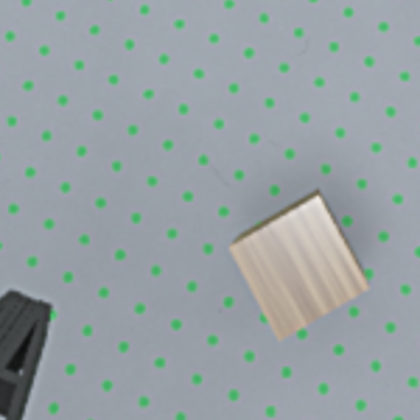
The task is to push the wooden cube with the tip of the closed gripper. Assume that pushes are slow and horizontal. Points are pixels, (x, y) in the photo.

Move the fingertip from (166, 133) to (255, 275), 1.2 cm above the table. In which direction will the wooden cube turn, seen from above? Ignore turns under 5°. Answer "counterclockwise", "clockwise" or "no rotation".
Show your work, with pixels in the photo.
In the photo, it goes mostly down.
The center of mass is at (300, 259).
The push's line passes left of the center of mass.
Pushing down, left of the center of mass, turns it counterclockwise.
Answer: counterclockwise
